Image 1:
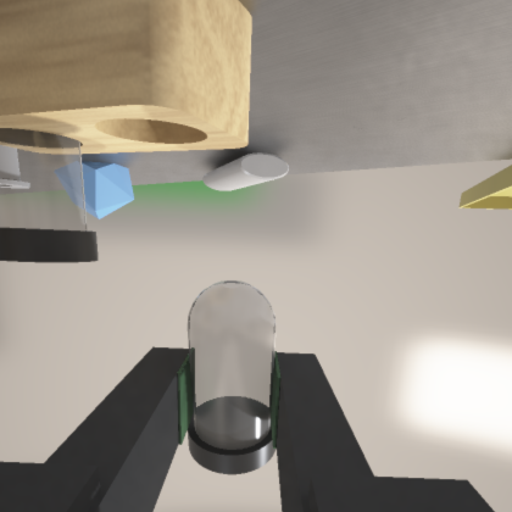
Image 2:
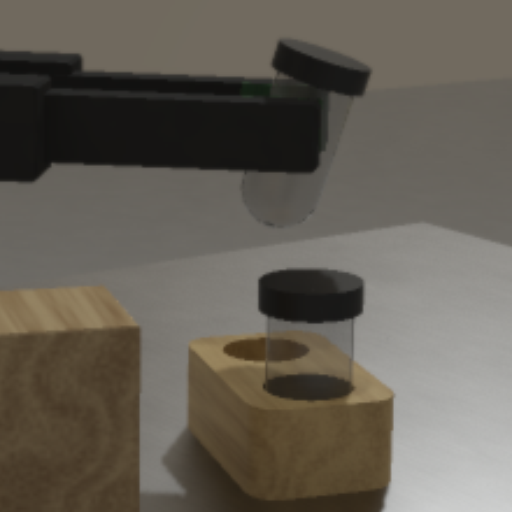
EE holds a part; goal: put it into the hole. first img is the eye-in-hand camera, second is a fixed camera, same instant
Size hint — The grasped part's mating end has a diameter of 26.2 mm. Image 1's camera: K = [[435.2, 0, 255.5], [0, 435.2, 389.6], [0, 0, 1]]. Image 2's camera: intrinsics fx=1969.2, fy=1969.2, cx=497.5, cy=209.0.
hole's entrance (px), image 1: (152, 132)
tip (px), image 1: (231, 284)
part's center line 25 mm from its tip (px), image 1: (232, 360)
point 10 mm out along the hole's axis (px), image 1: (154, 176)
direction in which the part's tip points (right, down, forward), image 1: [0.03, -0.81, -0.59]
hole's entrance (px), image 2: (266, 349)
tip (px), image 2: (269, 224)
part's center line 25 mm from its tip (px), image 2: (292, 153)
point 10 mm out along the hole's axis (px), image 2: (266, 319)
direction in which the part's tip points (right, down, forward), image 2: [-0.33, 0.93, 0.18]
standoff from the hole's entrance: 36.4 mm
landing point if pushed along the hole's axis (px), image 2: (267, 332)
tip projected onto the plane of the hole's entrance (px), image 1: (235, 135)
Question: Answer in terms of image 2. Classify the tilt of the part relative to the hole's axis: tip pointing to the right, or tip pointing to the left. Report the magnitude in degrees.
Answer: left, 17°
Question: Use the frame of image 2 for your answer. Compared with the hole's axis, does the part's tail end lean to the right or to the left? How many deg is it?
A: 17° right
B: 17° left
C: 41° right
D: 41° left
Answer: A
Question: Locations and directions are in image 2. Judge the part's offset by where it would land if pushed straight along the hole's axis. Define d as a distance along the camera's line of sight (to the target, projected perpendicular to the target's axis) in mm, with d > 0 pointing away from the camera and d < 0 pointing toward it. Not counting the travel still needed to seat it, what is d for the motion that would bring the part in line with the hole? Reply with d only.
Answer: -20.9
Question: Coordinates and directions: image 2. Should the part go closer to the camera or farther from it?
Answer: Closer
